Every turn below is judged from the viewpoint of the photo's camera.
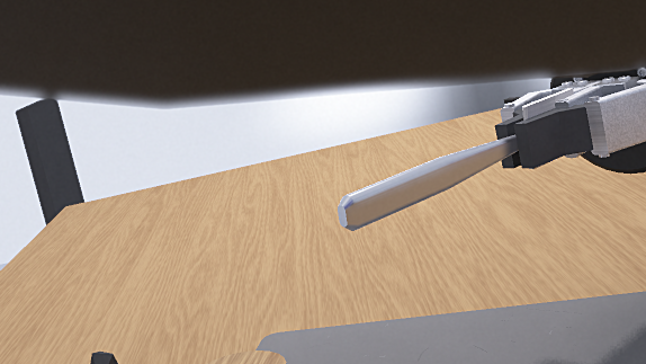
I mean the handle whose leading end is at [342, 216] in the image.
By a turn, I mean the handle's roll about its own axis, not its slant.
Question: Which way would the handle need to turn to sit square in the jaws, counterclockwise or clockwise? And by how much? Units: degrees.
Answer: Counterclockwise, 5°
